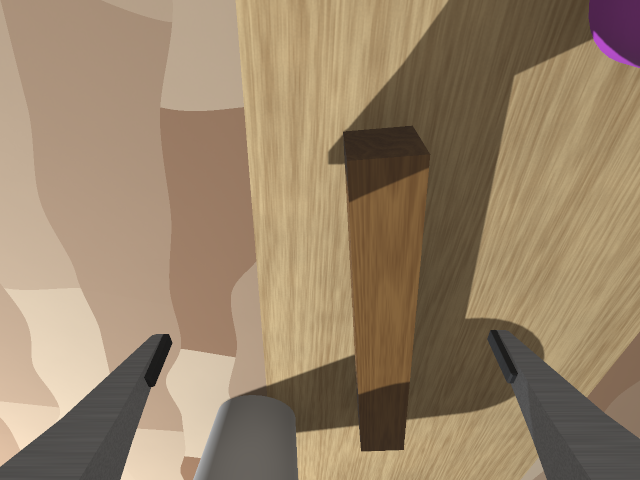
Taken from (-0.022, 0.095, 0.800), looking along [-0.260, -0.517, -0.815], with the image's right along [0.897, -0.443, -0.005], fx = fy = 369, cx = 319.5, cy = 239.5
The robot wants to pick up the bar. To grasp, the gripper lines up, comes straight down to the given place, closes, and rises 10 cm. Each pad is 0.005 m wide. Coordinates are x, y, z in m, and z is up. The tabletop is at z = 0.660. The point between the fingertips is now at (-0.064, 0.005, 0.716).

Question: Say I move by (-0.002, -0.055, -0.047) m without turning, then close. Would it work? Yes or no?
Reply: Yes

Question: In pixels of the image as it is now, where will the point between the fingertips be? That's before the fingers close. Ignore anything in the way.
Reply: (369, 328)

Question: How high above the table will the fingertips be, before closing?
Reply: 0.009 m

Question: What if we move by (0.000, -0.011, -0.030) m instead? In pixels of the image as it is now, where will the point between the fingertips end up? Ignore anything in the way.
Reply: (339, 295)

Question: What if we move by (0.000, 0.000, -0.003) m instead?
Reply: (328, 327)
